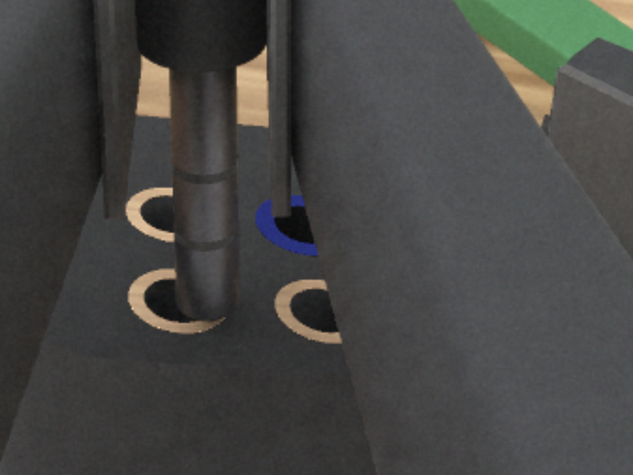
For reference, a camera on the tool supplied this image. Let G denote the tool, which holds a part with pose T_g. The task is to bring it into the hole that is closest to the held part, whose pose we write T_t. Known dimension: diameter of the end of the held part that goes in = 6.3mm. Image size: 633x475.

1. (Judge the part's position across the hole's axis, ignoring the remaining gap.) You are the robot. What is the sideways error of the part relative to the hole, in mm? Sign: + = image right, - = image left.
+3 mm
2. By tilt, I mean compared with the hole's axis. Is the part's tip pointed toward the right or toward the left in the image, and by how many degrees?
Toward the right, 9.5°
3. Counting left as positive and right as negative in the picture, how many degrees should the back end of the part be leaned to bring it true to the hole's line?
-9.5°
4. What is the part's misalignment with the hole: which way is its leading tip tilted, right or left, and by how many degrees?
Right, 9.5 degrees
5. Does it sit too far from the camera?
No.
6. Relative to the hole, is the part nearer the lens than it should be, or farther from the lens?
Nearer
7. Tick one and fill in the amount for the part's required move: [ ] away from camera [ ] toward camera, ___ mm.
Away from camera, 1 mm
